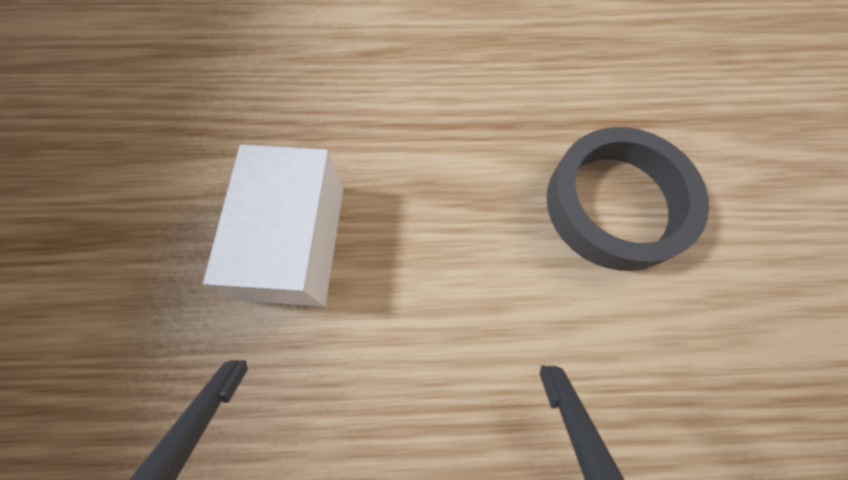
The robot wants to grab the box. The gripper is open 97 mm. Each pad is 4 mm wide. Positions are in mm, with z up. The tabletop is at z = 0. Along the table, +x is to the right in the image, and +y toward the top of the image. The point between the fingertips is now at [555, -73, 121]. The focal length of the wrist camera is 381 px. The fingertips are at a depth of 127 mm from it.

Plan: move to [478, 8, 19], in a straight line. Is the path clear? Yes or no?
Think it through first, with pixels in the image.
Path of the gripper's tip: [393, 366] to [291, 239]
Height above the table: 121 mm to 19 mm
After 103 mm, a finger hits the box at [221, 265].
Answer: No

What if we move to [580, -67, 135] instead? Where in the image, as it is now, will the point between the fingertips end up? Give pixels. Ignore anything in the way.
[472, 343]

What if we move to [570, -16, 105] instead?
[435, 224]
